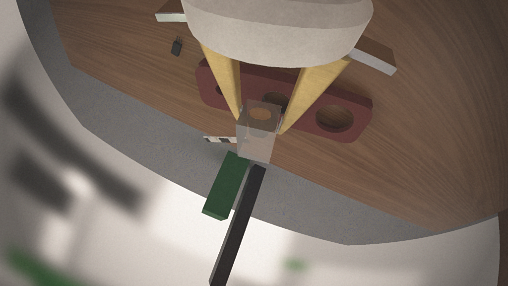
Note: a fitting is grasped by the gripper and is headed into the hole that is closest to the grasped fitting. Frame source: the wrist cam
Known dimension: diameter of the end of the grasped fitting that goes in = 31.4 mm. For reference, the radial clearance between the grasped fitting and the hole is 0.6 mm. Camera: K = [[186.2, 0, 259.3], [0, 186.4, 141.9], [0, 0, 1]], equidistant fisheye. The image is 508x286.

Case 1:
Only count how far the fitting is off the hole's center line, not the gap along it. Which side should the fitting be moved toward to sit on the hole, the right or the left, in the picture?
right
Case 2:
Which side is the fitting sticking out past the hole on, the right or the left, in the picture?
left
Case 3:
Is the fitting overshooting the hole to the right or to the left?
left
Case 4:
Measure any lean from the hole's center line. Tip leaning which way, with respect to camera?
Away from the camera.
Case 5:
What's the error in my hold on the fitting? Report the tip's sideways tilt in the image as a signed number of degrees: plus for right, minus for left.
-3°
